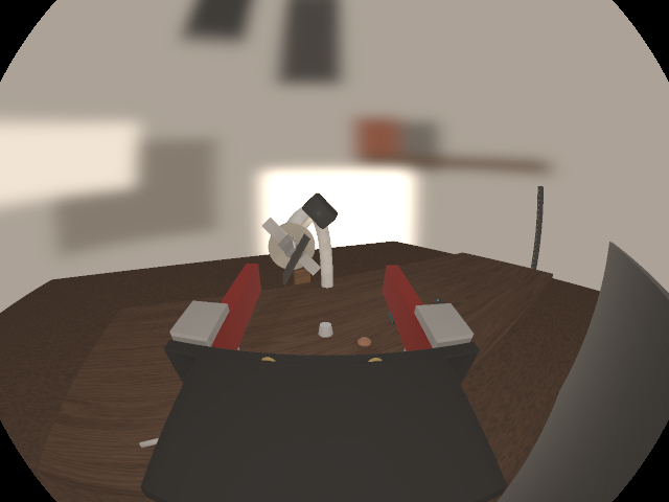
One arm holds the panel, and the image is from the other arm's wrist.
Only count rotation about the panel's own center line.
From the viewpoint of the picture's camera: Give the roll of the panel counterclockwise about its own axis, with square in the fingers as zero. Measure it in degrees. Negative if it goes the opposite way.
17
